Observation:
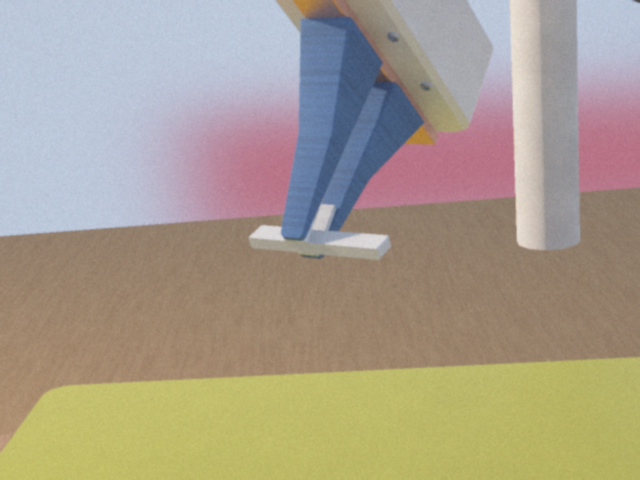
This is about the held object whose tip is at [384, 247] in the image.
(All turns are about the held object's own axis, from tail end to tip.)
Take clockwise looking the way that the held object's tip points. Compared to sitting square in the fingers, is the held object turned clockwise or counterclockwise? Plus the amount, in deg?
counterclockwise, 30.6 deg
